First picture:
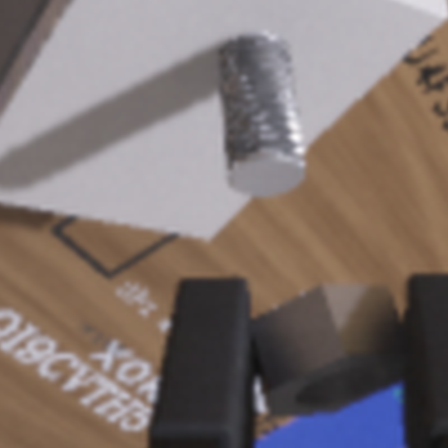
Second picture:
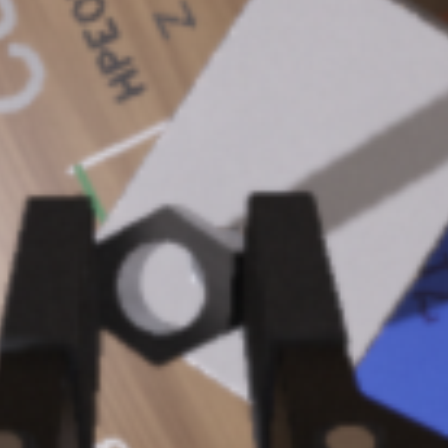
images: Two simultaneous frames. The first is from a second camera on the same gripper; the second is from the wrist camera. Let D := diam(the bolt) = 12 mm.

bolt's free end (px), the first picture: (266, 178)
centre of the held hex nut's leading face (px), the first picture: (316, 318)
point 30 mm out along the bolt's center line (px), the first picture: (290, 368)
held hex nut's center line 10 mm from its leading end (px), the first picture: (339, 385)
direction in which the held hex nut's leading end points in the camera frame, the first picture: [-0.32, -0.86, 0.40]
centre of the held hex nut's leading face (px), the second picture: (181, 282)
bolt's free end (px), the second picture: (222, 261)
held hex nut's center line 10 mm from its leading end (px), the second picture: (161, 287)
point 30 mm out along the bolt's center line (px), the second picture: (208, 268)
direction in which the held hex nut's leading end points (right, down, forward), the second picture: [0.24, 0.03, 0.97]
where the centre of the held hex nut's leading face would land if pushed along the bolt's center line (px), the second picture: (196, 274)
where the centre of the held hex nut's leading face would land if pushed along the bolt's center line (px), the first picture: (295, 166)
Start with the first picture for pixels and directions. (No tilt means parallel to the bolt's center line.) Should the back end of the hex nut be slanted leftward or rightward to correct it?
It should be slanted leftward.
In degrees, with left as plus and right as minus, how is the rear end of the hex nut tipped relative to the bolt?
-10°
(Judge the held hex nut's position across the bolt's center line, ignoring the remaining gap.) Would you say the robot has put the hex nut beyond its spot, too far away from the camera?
No
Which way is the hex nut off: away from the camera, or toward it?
toward
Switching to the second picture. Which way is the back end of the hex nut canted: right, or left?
It's canted left.
